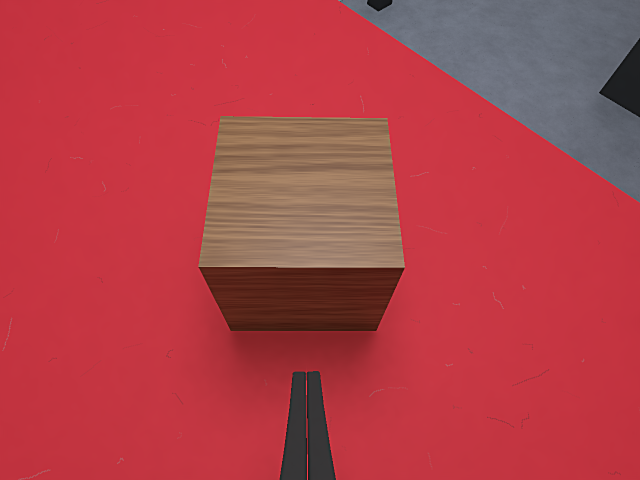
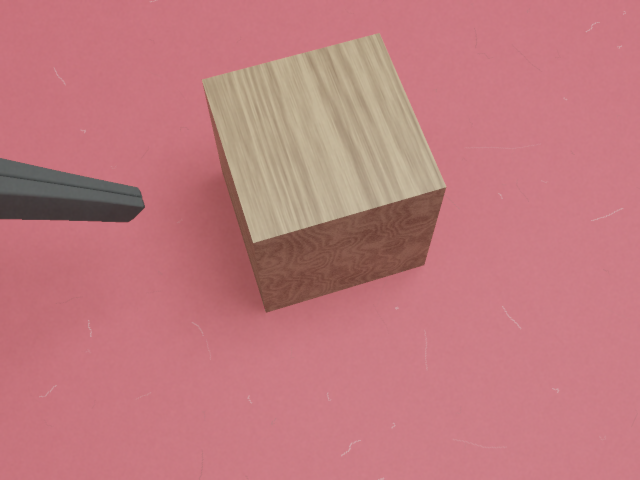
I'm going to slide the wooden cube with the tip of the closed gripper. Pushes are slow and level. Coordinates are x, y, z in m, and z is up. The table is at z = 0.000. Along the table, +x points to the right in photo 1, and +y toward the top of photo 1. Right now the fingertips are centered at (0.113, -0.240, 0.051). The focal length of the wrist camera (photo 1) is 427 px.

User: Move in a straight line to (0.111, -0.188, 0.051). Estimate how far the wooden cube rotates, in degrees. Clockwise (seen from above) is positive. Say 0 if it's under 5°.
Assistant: 0

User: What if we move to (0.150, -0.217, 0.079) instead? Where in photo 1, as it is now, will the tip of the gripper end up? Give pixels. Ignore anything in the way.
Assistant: (445, 271)

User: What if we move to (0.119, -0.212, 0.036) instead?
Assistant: (322, 309)

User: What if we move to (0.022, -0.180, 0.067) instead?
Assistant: (28, 182)

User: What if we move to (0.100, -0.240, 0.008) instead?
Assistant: (271, 406)

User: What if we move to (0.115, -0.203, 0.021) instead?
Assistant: (311, 301)

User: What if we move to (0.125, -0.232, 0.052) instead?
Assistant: (345, 356)

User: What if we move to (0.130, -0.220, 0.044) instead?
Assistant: (357, 327)
